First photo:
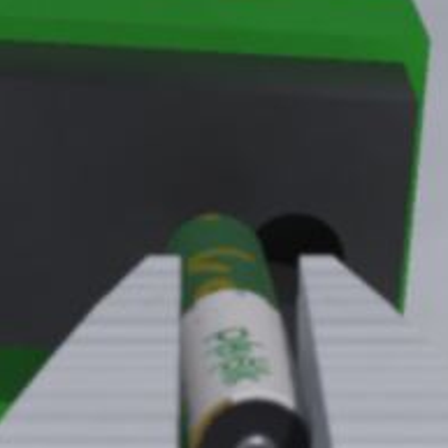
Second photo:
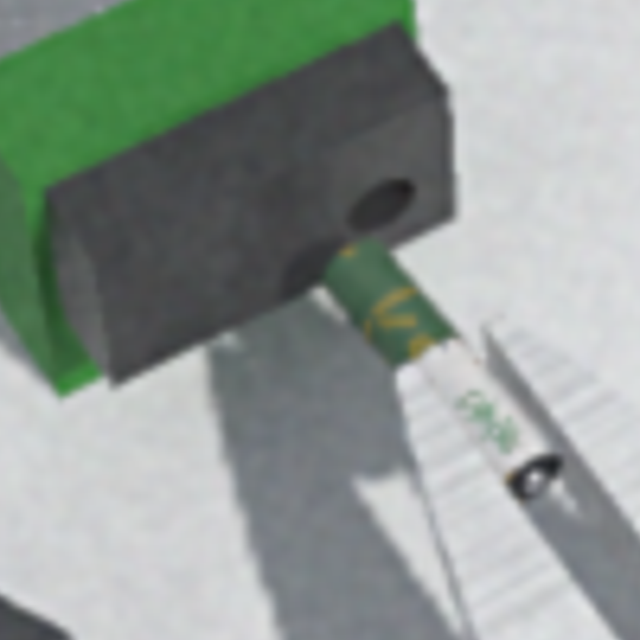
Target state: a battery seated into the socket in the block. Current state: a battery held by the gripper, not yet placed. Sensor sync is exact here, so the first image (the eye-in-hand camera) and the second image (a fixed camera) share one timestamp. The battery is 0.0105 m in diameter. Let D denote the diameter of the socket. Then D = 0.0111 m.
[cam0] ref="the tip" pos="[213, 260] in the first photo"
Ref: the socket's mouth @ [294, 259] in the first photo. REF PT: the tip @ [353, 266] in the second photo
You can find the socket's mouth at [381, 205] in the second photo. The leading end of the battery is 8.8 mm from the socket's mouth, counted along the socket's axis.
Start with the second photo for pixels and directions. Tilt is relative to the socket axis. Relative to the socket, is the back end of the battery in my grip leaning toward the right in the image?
Yes
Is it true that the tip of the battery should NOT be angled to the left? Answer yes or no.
yes
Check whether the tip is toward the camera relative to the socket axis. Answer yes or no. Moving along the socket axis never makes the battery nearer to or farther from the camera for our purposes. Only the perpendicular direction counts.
Yes
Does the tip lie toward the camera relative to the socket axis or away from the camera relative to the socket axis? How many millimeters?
Toward, 6 mm
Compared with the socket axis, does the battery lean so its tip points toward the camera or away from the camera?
Away
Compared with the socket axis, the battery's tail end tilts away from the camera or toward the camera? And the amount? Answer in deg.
Toward, 2 deg
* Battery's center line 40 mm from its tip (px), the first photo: [250, 431]
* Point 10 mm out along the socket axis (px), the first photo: [299, 298]
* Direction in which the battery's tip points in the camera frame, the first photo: [-0.07, -0.21, 0.98]
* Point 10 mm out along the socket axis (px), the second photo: [417, 256]
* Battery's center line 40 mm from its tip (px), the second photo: [516, 458]
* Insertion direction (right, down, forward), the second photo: [-0.56, -0.70, 0.44]
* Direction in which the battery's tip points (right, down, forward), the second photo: [-0.62, -0.64, 0.46]
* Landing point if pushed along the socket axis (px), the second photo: [321, 221]
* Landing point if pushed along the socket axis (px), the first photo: [212, 228]
